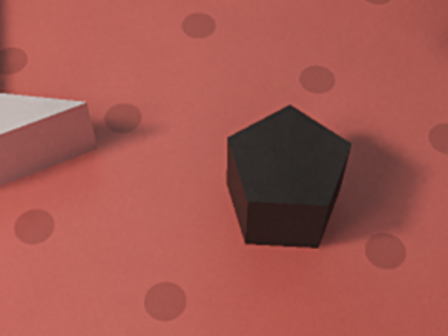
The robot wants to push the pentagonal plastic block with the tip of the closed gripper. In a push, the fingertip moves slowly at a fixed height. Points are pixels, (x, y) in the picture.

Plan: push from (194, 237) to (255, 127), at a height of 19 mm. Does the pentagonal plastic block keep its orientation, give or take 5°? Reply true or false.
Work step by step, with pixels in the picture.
In the picture, it goes mostly up.
The center of mass is at (285, 181). Projected to the push's height, it's at (287, 171).
The push's line passes left of the center of mass.
Pushing up, left of the center of mass, turns it clockwise.
Answer: false
